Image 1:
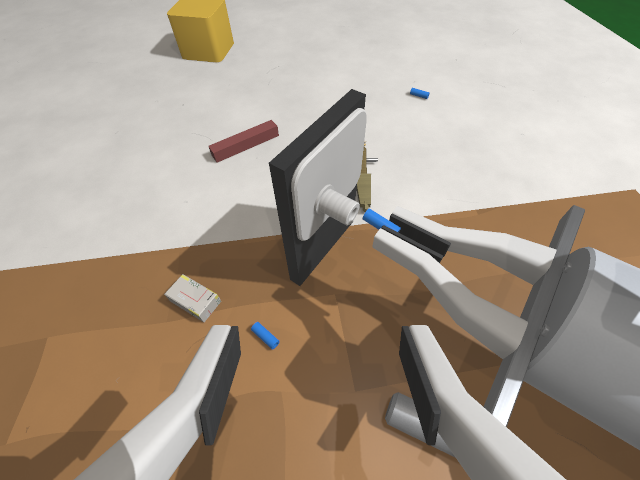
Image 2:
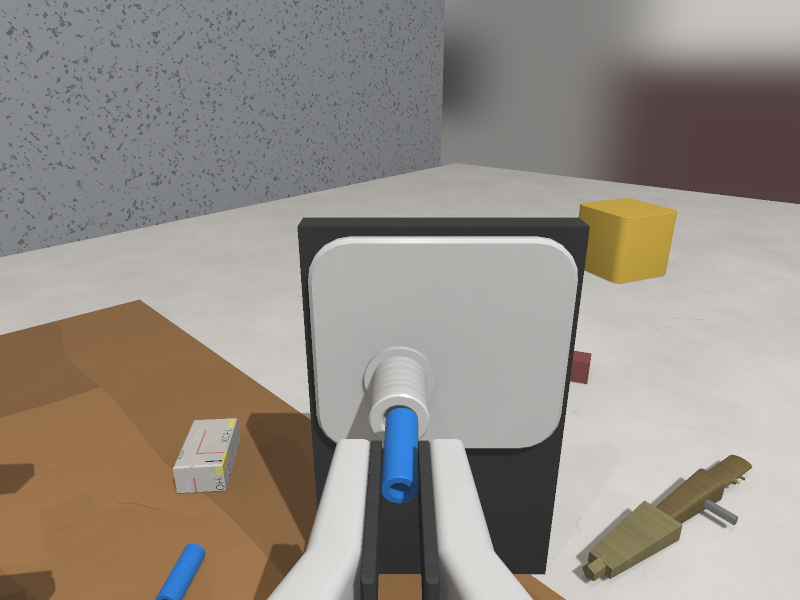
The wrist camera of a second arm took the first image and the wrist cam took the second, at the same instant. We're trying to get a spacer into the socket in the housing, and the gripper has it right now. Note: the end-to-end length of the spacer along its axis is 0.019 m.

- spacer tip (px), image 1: (365,213)
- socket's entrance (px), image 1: (353,214)
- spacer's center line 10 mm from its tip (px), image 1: (382,224)
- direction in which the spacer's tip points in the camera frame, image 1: [-0.80, -0.55, 0.26]
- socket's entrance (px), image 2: (399,421)
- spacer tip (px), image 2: (401,420)
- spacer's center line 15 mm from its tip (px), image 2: (400,474)
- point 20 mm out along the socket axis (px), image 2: (399,481)
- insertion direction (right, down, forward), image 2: [0.00, -0.38, 0.93]
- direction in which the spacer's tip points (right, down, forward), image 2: [0.03, -0.48, 0.88]
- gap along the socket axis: 0.007 m
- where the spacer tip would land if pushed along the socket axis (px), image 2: (401,402)
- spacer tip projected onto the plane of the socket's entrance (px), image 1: (354,207)
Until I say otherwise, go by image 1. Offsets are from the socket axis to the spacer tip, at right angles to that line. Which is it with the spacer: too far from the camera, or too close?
Too close to the camera, 4 mm.
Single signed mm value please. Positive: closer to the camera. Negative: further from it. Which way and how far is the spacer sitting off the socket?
4
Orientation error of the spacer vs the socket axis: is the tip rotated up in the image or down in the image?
up
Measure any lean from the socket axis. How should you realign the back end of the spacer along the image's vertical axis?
Tilt it up
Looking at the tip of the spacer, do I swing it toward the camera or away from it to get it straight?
Away
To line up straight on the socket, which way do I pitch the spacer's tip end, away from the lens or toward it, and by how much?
Away from the lens, 4°
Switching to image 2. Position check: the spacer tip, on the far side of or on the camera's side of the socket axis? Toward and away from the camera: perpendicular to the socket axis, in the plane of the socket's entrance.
camera's side
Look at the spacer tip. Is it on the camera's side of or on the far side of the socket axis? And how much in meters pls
camera's side, 0.005 m
